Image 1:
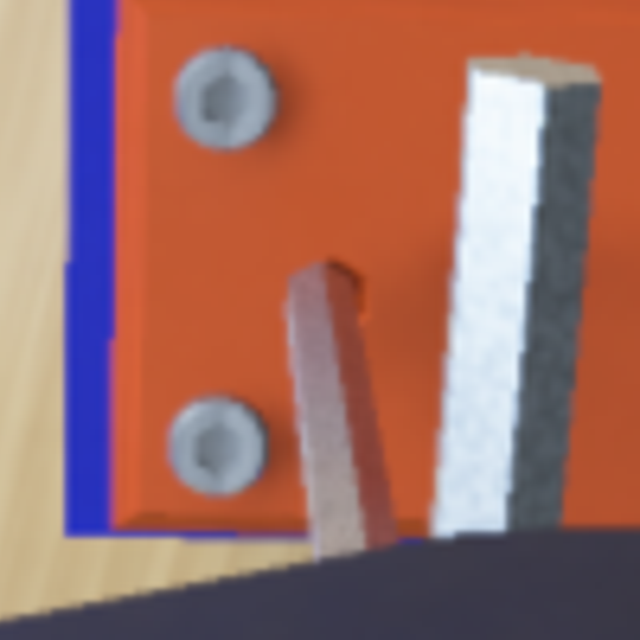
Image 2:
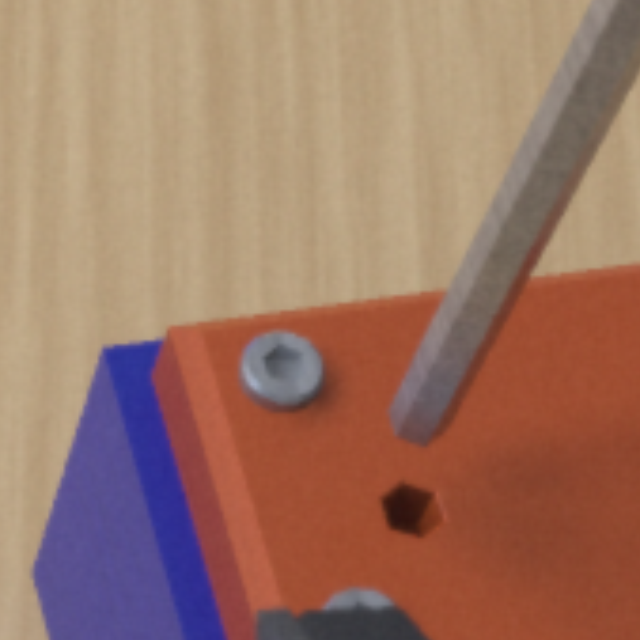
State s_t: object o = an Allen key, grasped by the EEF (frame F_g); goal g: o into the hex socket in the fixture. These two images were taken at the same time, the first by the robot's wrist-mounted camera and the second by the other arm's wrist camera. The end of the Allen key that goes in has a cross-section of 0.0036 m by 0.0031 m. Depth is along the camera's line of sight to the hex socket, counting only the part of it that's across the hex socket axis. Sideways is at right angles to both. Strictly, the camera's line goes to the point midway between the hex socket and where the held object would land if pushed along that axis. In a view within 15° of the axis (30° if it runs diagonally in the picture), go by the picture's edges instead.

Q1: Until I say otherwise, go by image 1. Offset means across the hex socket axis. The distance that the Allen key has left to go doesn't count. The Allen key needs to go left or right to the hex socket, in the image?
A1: Right
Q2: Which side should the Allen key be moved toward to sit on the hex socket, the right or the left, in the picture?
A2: right
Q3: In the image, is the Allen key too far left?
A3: Yes
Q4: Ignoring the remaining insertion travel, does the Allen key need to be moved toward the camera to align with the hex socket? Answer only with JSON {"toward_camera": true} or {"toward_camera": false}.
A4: {"toward_camera": false}
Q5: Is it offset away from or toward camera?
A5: Toward
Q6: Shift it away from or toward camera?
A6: Away
